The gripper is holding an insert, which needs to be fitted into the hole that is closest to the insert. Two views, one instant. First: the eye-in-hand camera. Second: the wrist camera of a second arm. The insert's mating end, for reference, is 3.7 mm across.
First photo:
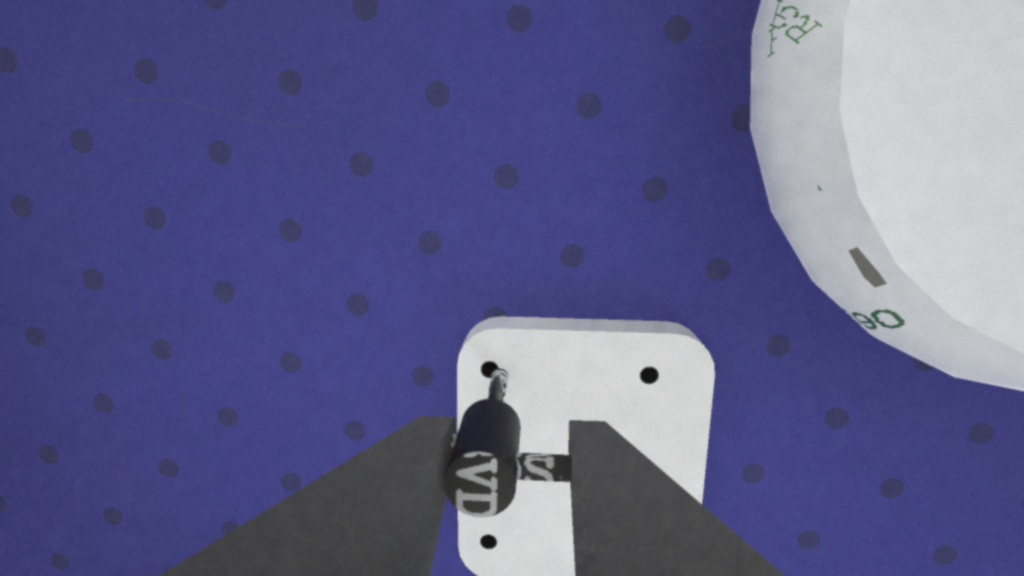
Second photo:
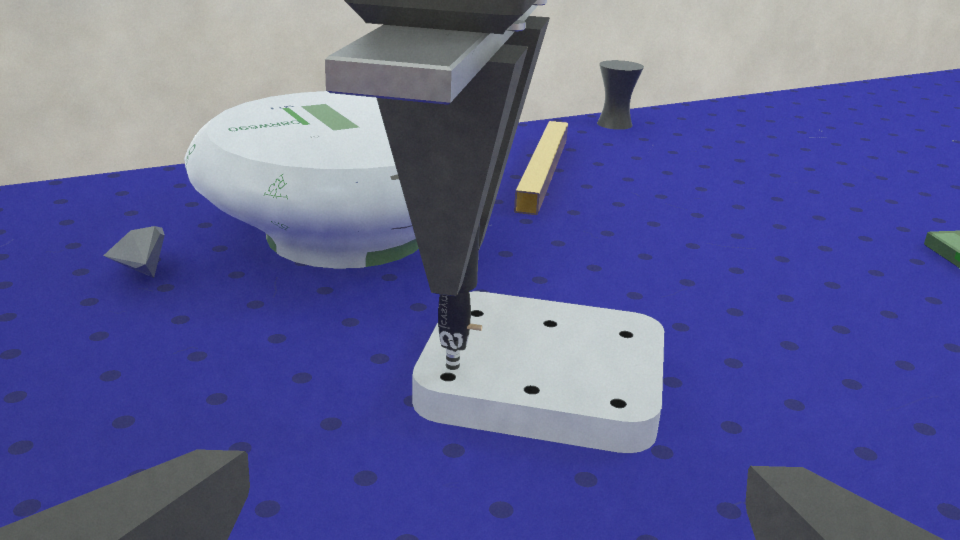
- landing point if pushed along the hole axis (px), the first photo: (500, 372)
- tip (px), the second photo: (452, 366)
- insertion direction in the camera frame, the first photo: [0.07, -0.23, 0.97]
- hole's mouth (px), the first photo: (489, 369)
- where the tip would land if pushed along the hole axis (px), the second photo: (452, 372)
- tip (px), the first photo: (500, 375)
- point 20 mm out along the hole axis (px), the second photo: (449, 310)
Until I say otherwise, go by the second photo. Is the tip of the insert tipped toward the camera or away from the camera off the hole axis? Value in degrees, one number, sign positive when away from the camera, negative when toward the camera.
0
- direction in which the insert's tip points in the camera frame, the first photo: [0.07, -0.23, 0.97]
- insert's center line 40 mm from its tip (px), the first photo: (482, 470)
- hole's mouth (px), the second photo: (448, 376)
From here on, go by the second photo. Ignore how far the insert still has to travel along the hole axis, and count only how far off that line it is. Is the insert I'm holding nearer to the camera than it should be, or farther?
It's farther than it should be.
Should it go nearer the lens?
Yes
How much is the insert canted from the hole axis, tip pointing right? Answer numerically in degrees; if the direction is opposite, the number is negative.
0
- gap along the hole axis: 1.8 mm
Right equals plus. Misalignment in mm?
1.1 mm
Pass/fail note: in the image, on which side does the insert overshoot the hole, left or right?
Right
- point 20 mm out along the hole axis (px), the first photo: (481, 407)
